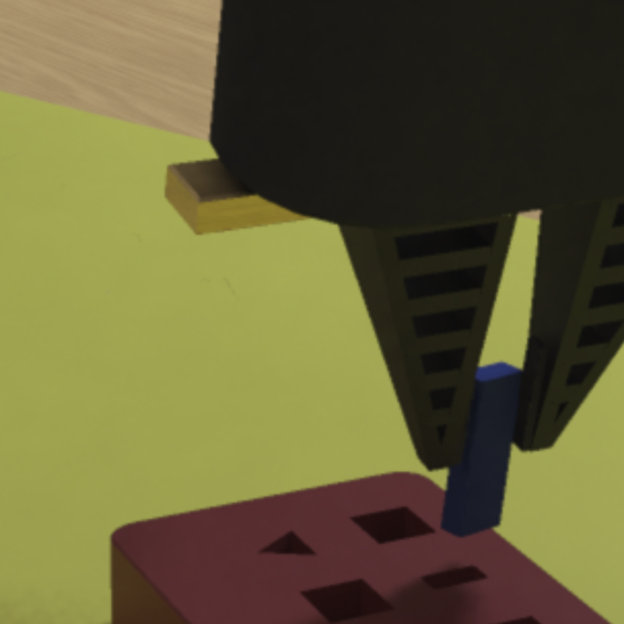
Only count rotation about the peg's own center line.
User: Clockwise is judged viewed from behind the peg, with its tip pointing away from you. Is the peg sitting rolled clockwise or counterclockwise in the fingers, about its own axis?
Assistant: Counterclockwise
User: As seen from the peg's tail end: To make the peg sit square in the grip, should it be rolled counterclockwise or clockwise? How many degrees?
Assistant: 17° clockwise
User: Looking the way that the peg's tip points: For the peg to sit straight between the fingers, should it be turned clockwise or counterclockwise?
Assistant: Clockwise
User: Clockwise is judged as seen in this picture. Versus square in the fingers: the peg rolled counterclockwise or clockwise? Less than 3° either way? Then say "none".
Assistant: Counterclockwise
